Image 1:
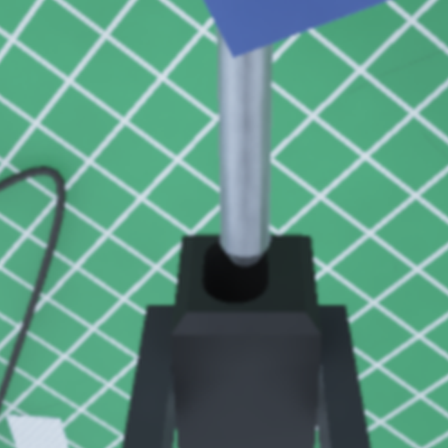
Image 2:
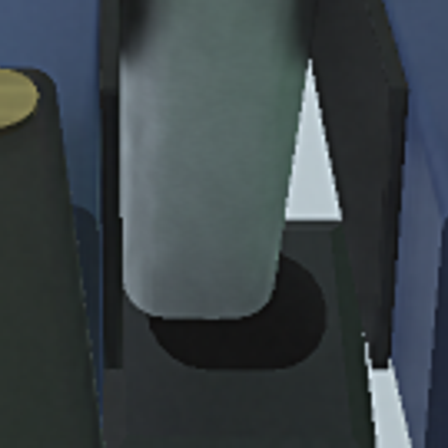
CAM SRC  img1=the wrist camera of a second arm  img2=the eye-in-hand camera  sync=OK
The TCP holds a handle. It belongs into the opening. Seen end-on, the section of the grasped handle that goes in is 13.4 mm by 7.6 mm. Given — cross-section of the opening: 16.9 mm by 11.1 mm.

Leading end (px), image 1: [245, 249]
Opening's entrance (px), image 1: [235, 269]
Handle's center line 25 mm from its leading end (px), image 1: [245, 114]
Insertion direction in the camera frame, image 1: [0.00, 0.87, 0.50]
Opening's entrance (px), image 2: [236, 309]
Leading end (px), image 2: [196, 293]
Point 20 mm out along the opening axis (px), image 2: [247, 213]
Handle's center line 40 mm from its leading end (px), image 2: [213, 61]
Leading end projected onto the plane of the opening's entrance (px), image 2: [194, 326]
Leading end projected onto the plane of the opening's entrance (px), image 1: [245, 285]

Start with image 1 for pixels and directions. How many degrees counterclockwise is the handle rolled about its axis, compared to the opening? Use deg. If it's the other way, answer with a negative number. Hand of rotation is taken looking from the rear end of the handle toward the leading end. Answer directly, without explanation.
-0.1

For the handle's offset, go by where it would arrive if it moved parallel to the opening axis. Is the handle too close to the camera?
Yes.

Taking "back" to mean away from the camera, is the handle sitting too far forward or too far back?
too far forward

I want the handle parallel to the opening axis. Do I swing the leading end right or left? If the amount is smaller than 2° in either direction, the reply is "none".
none

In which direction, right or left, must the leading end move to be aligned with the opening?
Left
